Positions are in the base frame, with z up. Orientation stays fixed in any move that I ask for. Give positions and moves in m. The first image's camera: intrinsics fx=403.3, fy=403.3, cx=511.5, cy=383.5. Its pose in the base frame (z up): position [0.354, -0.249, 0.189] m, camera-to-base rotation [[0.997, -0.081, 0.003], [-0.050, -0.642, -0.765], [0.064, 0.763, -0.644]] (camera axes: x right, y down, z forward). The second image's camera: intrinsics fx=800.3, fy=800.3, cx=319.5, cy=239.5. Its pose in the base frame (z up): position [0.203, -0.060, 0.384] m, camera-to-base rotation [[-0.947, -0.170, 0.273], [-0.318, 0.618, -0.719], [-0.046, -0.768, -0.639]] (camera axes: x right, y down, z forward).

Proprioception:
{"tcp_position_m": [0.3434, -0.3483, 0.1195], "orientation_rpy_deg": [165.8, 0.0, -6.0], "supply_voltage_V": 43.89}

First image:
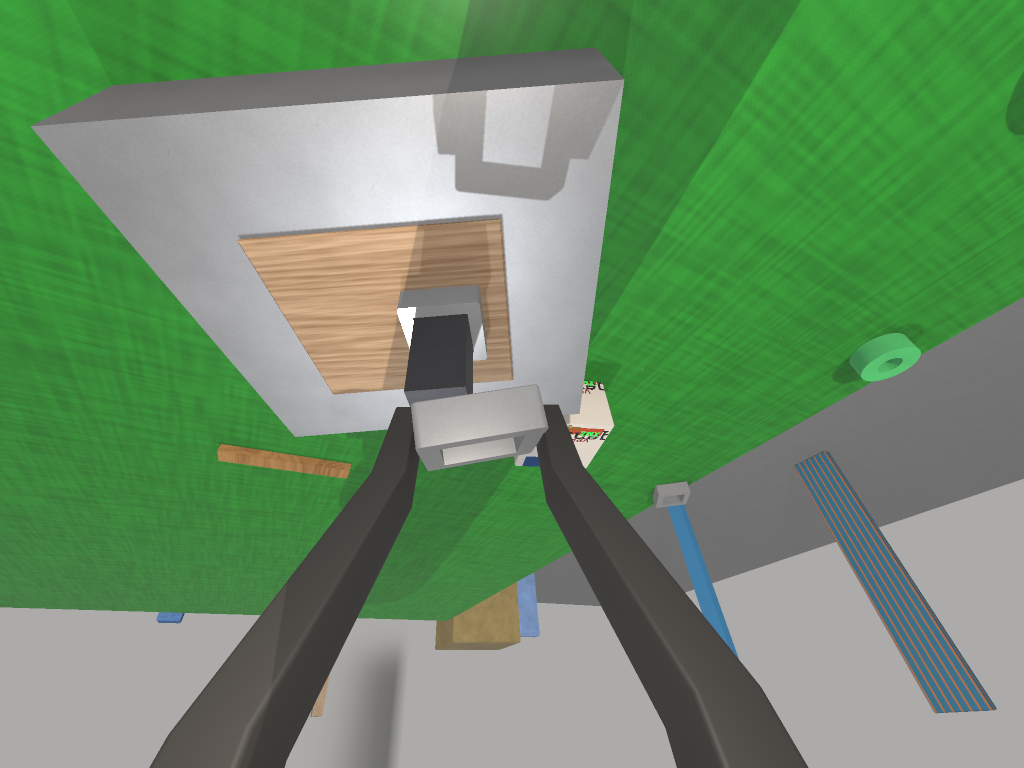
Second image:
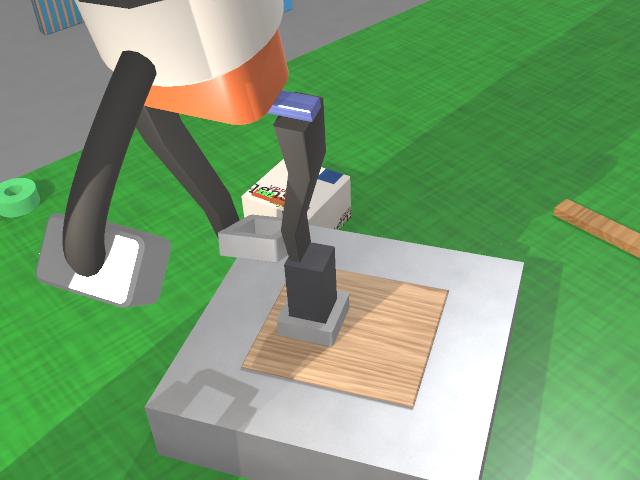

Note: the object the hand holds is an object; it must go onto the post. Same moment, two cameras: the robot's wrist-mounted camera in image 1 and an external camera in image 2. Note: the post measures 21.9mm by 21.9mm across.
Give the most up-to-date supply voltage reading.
43.89 V

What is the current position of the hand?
[0.3434, -0.3483, 0.1195]
